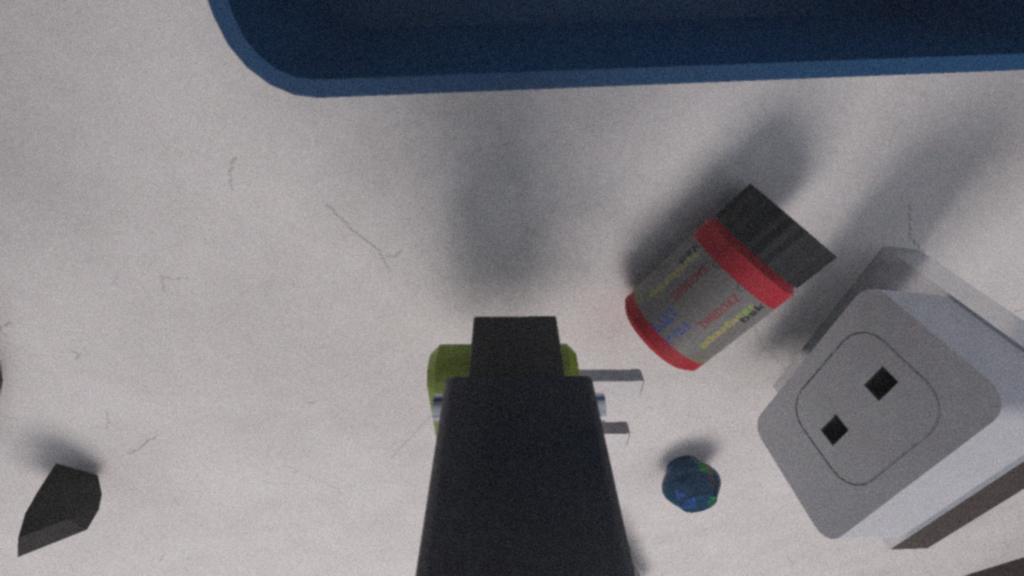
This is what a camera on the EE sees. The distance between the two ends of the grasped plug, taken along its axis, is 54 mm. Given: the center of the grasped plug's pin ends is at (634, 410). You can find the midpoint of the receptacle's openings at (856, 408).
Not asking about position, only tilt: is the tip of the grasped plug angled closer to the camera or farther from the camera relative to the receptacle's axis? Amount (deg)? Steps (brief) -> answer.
If it were straight, the grasped plug would be seen about 64° from end-on
It's seen about 75° from end-on
Its back end leans 75 - 64 = 11° farther from the camera, so its tip points closer to the camera
=> Closer, 11 deg

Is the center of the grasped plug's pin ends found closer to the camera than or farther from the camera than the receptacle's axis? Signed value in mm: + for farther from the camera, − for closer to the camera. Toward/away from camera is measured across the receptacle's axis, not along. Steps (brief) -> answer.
Tip at (634, 410), receptacle at (856, 408)
Gap along the axis ≈ 70.9 mm
Pushed straight in, it lands at (853, 416)
Its miss has a component of 3.9 px farther from the camera
Scale that way ≈ 3.09 px/mm
Offset = 3.9 / 3.09 = 1.3 mm
=> 1.3

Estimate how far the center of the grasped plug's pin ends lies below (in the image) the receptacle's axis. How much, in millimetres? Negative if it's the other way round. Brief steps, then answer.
Tip at (634, 410), receptacle at (856, 408)
Gap along the axis ≈ 70.9 mm
Pushed straight in, it lands at (853, 416)
Its miss has a component of 8.3 px down in the image
Scale that way ≈ 3.49 px/mm
Offset = 8.3 / 3.49 = 2.4 mm
=> 2.4

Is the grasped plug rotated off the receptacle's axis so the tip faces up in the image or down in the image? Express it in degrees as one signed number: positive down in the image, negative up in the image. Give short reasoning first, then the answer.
Tip at (634, 410)
10 mm back along its center line: (597, 410)
If it were straight, that would be at (599, 409)
The difference has a component of 1.3 px down in the image
At about 3.82 px/mm, that's 1.3 / 3.82 = 0.3 mm
Its back end leans asin(0.3 / 10) = 2° that way, so its tip points up in the image
=> -2
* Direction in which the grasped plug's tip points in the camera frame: [1.00, -0.01, -0.01]
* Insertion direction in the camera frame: [0.98, 0.07, 0.18]
